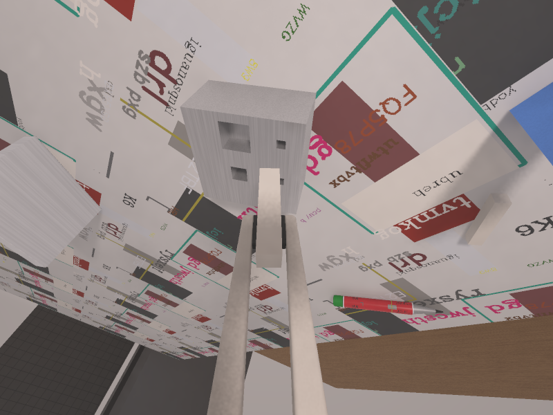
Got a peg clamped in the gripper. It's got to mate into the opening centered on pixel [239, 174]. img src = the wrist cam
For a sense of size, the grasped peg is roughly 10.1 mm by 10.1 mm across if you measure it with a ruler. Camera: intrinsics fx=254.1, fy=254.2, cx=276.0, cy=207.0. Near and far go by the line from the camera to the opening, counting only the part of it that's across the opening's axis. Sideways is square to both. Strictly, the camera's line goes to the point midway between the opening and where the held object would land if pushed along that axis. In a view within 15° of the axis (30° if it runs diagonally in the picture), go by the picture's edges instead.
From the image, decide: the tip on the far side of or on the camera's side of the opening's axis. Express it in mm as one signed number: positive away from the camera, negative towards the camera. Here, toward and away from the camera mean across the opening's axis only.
-39

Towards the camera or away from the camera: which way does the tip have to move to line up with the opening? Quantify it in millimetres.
39 mm away

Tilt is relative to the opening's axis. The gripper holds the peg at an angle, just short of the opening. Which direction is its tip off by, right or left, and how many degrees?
Left, 13.5 degrees

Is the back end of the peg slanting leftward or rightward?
It slants rightward.

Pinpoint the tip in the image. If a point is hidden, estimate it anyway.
(269, 175)

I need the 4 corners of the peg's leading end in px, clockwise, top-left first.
(259, 168), (279, 168), (278, 183), (260, 182)

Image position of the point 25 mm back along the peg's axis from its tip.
(269, 211)

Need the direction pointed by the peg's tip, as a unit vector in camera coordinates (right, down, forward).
[-0.01, -0.75, 0.67]

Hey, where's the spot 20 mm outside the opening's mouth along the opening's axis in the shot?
(229, 193)

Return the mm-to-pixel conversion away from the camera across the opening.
1.0

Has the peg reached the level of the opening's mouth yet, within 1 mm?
no

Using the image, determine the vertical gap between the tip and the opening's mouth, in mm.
30

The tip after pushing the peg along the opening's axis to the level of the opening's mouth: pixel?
(282, 144)
